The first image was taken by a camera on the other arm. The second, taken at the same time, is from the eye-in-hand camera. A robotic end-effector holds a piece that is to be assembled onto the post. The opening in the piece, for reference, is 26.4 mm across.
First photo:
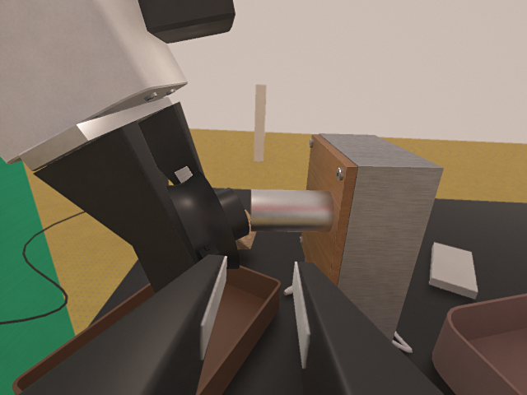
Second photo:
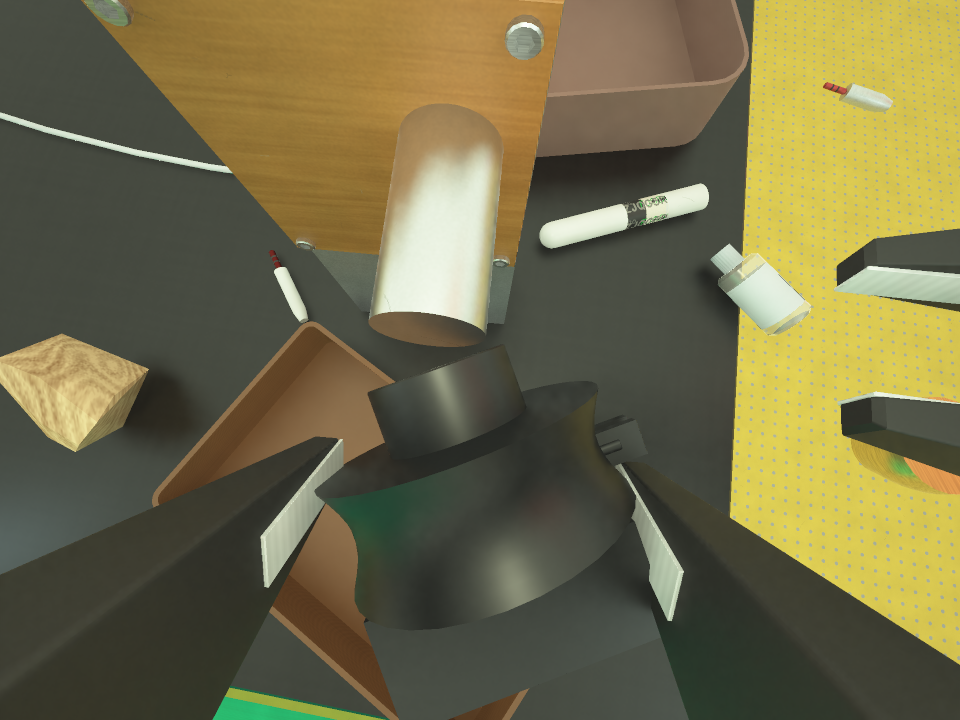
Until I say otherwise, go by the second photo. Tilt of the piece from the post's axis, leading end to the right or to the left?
Left
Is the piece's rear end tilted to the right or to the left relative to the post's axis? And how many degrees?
Right, 27°
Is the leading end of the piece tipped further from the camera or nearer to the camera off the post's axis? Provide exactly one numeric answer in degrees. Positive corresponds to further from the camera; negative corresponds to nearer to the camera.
-11
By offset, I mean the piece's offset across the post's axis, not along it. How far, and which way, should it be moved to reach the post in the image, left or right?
2.7 mm left
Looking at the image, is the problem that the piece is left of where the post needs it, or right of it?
It's right of it.
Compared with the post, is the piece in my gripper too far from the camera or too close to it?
It's too close to the camera.
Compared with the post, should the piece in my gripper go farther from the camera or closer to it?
It should go farther from the camera.
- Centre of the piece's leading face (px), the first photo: (237, 211)
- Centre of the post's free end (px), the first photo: (250, 210)
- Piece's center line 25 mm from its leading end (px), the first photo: (195, 228)
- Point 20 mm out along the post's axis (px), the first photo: (216, 210)
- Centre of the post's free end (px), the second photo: (428, 331)
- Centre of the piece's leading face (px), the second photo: (436, 367)
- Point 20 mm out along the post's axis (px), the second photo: (415, 427)
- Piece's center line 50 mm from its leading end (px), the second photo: (518, 595)
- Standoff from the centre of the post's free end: 7.6 mm
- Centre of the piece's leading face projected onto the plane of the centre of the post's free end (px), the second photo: (440, 331)
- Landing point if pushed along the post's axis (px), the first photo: (251, 211)
